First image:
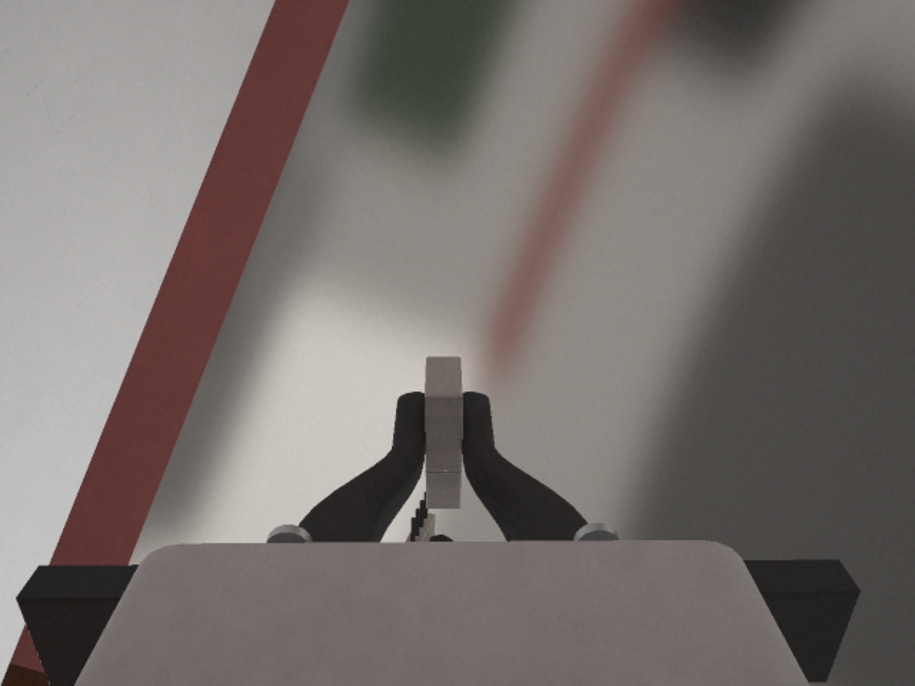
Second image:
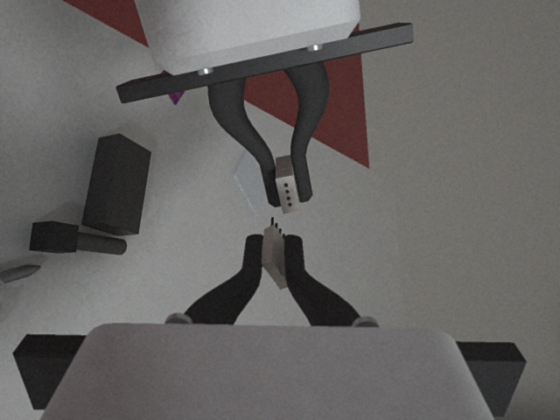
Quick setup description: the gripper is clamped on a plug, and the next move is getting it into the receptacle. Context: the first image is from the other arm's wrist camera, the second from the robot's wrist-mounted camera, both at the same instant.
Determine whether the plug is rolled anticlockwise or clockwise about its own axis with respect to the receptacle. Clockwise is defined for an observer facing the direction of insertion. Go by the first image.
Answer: anticlockwise
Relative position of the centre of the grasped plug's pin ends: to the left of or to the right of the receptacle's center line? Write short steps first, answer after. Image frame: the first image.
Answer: Tip at [420, 505], receptacle at [443, 484]
Gap along the axis ≈ 10.7 mm
Pushed straight in, it lands at [419, 463]
Its miss has a component of 24.1 px to the left
Scale that way ≈ 5.14 px/mm
Offset = 24.1 / 5.14 = 4.7 mm
Final answer: left
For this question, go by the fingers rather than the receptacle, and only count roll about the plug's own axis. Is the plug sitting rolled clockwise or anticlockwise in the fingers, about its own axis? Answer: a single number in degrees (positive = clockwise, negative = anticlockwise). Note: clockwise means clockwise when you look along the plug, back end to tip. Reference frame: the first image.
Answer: -31
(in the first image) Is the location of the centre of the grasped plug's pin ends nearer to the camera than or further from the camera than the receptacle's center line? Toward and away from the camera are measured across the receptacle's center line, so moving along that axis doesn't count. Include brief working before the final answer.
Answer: The first image: tip at [420, 505], receptacle at [443, 484]
The second image: tip at [278, 226], receptacle at [287, 195]
Let g be the gap along the axis, d the offset away from the first image's camera, and s the offset to the right in the first image
s ≈ -4.7 mm
In the first image it looks 4.4 mm out along the axis: 0.78 g - 0.63 d - 0.01 s = 4.4
In the second image it looks 10.4 mm out along the axis: 0.39 g + 0.92 d - 0.1 s = 10.4
Solving: g = 10.7 mm, d = 6.3 mm
Final answer: further
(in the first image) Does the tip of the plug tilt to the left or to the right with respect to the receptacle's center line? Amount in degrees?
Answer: 3 deg right
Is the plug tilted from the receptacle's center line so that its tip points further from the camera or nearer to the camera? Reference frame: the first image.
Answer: nearer
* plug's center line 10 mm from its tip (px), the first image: [418, 538]
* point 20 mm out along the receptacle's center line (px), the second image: [289, 220]
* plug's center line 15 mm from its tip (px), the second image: [277, 253]
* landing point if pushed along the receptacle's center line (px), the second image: [278, 213]
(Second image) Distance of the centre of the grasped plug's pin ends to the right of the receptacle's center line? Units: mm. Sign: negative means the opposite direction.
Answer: -3.8
